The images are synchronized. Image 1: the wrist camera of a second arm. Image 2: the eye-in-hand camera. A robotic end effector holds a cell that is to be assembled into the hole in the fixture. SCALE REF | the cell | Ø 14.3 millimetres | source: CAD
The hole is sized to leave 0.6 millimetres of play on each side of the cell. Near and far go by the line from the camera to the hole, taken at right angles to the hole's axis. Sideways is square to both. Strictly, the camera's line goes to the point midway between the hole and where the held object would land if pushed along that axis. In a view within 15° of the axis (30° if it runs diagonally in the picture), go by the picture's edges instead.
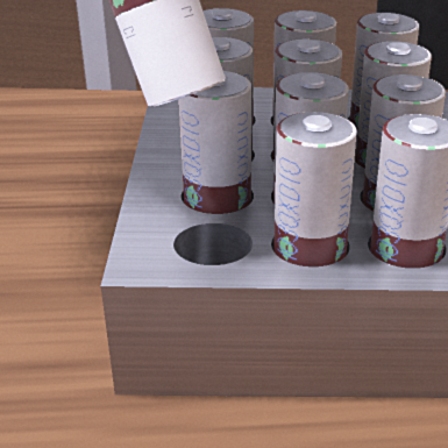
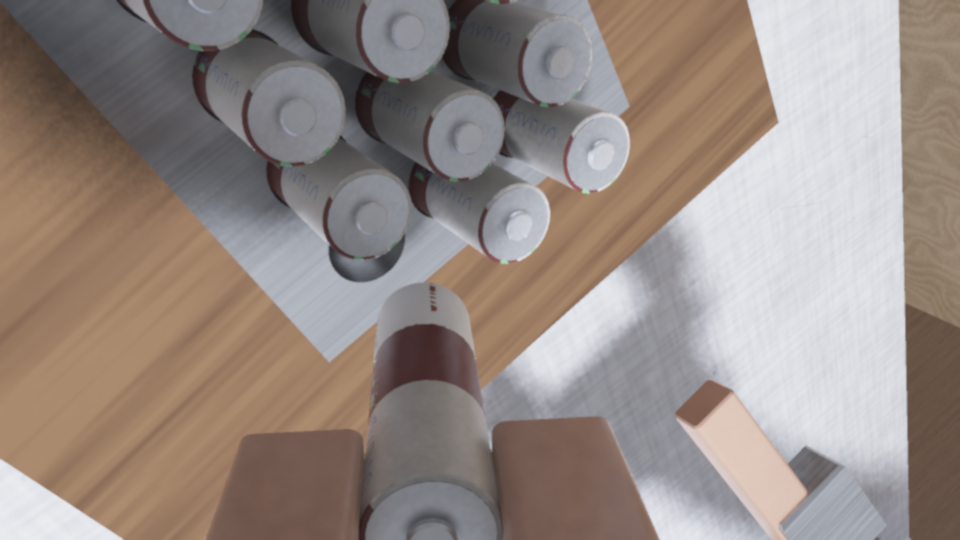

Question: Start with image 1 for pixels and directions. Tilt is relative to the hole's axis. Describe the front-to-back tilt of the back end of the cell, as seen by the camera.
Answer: Leaning away from the camera
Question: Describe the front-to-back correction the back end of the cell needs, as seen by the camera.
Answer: Leaning toward the camera
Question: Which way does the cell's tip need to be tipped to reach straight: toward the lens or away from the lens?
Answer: Away from the lens, by 20°.
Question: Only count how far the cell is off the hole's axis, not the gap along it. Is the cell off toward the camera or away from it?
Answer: away
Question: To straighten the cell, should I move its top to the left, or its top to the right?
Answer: Top to the right
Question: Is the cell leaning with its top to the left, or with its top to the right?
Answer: Top to the left
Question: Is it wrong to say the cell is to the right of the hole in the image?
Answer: Yes
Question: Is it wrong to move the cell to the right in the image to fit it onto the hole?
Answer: No
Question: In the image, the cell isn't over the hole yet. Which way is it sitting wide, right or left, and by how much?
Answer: Left, 3.6 mm
